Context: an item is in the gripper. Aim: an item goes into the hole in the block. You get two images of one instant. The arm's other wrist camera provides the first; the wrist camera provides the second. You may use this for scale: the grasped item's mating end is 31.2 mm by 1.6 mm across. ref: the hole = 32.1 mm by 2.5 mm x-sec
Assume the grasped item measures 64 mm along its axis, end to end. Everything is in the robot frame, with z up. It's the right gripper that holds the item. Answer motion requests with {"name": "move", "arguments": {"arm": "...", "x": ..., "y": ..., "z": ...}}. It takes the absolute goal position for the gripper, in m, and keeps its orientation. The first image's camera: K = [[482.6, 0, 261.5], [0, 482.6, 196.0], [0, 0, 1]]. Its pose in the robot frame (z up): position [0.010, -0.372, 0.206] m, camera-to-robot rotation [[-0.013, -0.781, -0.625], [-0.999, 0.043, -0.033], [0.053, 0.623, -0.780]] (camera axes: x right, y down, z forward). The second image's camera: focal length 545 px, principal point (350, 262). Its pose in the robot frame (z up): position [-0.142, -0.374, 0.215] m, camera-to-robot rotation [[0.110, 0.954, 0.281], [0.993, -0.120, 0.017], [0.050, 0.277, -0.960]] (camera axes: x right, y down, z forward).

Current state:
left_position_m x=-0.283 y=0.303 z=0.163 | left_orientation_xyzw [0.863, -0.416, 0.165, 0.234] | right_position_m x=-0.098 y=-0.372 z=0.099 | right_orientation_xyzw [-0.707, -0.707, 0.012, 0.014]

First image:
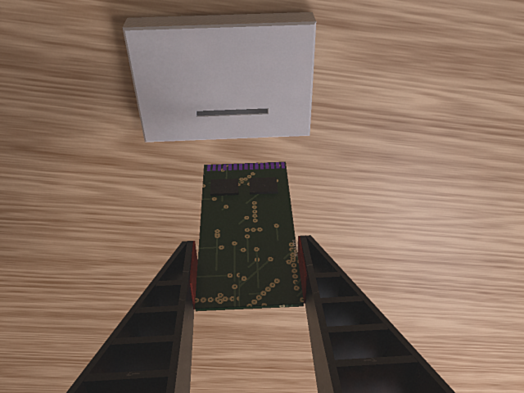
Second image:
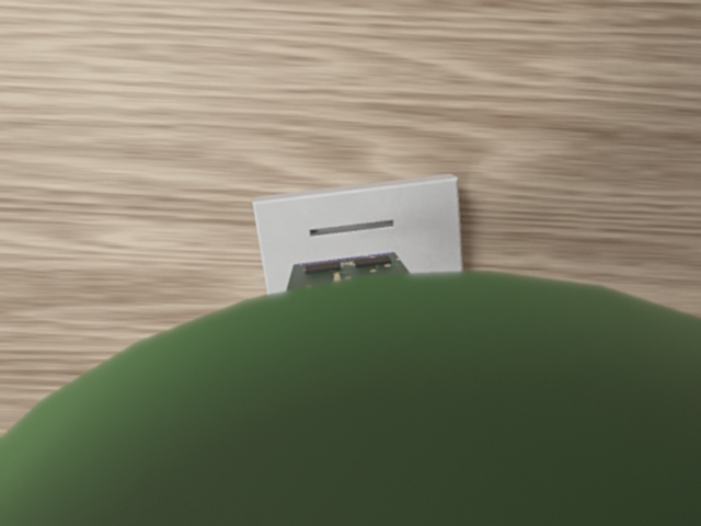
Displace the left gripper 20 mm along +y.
{"name": "move", "arguments": {"arm": "left", "x": -0.283, "y": 0.323, "z": 0.163}}
